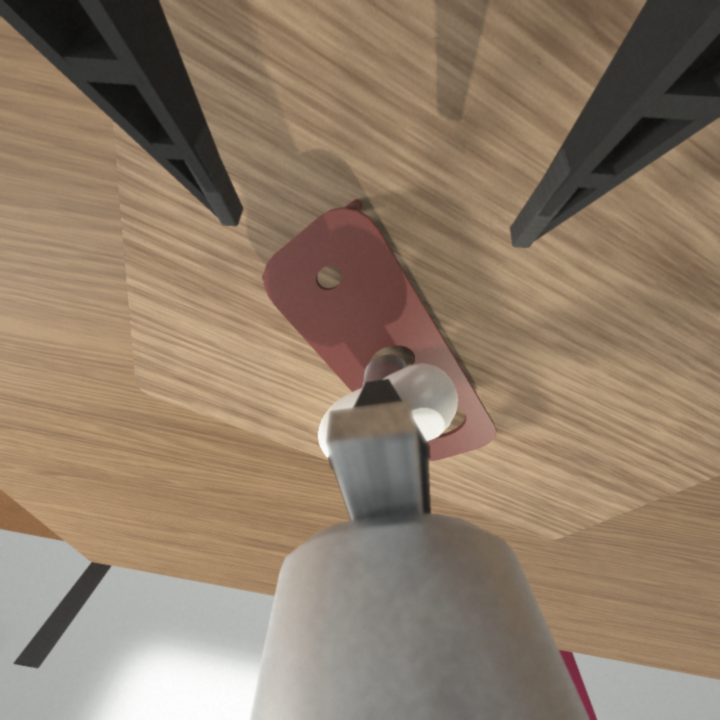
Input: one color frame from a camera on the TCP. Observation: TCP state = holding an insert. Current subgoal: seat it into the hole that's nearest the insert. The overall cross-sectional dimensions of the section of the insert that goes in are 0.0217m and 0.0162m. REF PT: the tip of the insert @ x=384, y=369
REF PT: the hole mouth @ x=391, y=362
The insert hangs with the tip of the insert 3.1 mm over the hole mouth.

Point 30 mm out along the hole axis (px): x=391, y=404
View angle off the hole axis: 35.8 degrees
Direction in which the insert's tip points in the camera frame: [0.10, -0.47, 0.88]
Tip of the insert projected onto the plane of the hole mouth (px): x=385, y=365
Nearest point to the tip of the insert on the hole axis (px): x=391, y=366
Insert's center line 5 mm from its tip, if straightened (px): x=384, y=375
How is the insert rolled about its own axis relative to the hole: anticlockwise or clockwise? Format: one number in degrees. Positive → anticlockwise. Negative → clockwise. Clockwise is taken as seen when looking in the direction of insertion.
-2.4
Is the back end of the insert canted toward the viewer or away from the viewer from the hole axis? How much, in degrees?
7.5 degrees toward
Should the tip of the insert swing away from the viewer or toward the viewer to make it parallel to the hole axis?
Toward
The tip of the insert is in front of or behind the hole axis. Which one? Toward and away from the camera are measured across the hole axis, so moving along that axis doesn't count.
Behind
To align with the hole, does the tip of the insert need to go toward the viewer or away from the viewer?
Toward
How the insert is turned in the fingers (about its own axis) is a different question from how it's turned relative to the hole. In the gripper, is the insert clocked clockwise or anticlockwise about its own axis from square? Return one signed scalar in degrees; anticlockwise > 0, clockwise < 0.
+22.9
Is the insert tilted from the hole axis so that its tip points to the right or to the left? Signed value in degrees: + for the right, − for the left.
-0.5
